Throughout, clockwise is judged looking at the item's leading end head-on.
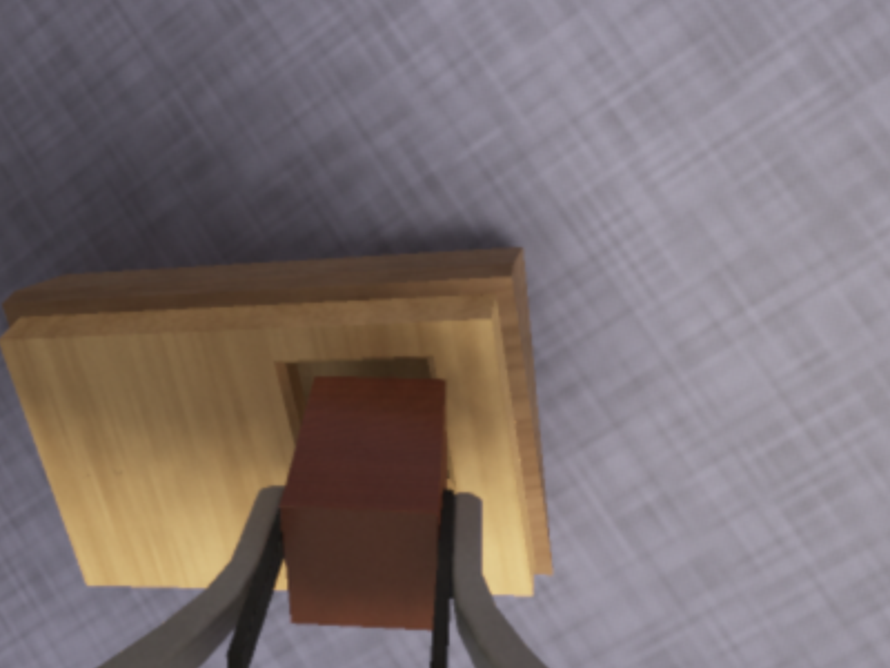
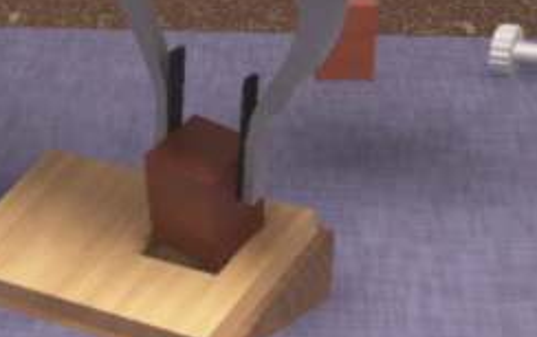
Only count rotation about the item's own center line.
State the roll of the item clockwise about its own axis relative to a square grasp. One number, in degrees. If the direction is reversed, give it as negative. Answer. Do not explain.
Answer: 0.0
